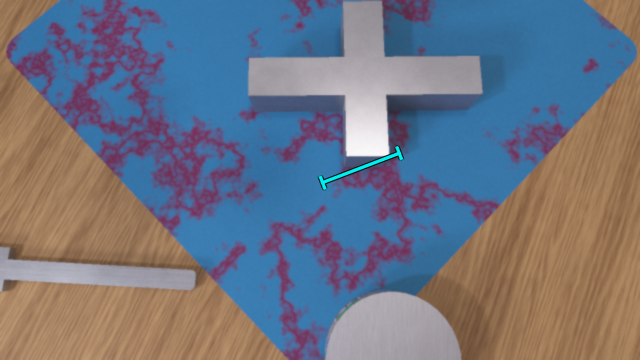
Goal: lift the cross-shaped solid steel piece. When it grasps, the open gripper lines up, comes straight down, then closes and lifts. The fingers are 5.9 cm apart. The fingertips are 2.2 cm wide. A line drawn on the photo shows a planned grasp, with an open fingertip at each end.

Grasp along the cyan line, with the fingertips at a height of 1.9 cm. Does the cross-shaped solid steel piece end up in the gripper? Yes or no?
No
